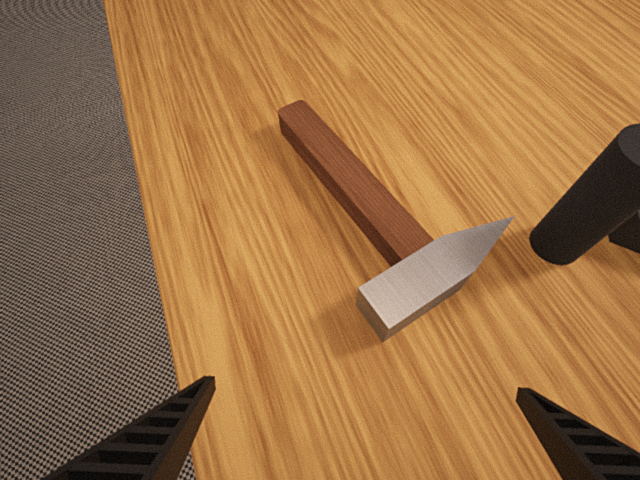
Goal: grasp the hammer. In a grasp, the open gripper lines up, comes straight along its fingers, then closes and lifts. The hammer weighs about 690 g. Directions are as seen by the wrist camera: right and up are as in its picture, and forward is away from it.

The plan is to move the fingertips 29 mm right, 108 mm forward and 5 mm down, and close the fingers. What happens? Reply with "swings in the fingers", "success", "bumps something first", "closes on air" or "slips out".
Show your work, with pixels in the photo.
Open fingertips: (310, 324) and (470, 329)
Their height above the table: 10 mm
Way in: clear.
The fingers overlap it by 11 mm from their tips.
They meet a corner or a slope.
That's too steep for friction to hold.
Answer: slips out

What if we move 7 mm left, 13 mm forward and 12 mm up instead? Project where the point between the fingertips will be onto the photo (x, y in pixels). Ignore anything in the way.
(341, 339)

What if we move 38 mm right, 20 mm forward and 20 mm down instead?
(456, 420)

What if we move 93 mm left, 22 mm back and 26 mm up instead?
(25, 325)

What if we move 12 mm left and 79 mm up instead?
(326, 147)
